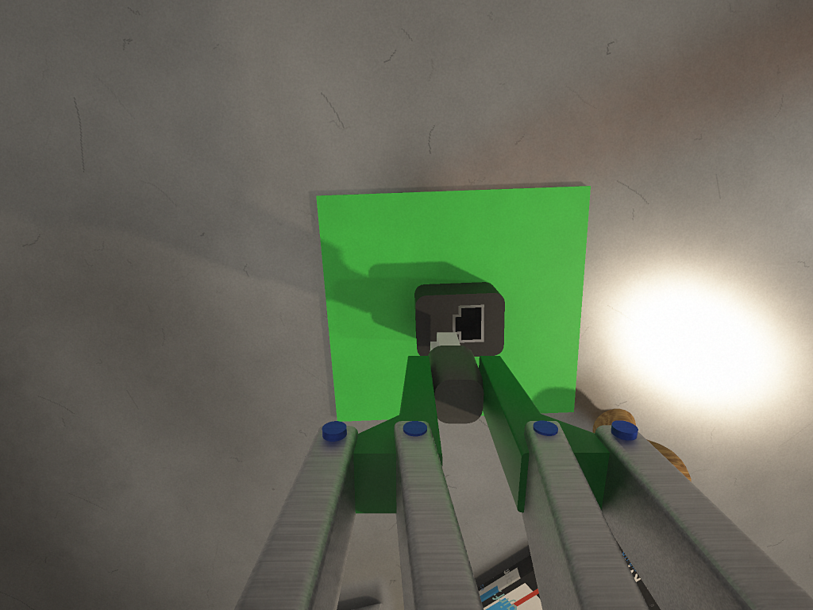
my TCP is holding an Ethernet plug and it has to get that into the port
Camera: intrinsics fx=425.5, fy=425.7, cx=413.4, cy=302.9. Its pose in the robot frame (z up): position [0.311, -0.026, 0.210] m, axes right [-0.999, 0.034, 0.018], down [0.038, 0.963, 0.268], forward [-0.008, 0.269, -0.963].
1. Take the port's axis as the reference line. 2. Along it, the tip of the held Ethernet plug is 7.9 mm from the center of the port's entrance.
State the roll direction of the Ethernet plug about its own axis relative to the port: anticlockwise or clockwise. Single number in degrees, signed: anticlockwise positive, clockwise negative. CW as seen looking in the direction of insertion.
-2.4
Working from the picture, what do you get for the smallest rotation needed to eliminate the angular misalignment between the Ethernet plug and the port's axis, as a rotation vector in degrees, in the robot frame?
[1, 0, 0]
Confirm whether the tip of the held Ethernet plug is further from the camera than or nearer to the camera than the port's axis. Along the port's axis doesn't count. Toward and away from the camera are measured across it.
further
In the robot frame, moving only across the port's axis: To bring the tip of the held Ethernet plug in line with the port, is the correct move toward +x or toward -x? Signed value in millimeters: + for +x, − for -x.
-10
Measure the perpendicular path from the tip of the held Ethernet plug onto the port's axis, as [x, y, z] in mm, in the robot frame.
[-10.0, -5.7, 0.0]
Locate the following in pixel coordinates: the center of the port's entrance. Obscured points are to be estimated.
(471, 323)
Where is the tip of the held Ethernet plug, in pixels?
(445, 347)
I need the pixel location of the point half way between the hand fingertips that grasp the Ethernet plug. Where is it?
(453, 376)
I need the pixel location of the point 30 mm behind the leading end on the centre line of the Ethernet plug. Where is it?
(455, 389)
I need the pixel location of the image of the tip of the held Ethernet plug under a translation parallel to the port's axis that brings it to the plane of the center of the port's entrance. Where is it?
(443, 339)
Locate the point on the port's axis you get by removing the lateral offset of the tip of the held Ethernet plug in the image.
(474, 331)
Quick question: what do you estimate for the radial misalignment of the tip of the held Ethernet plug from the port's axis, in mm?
12 mm
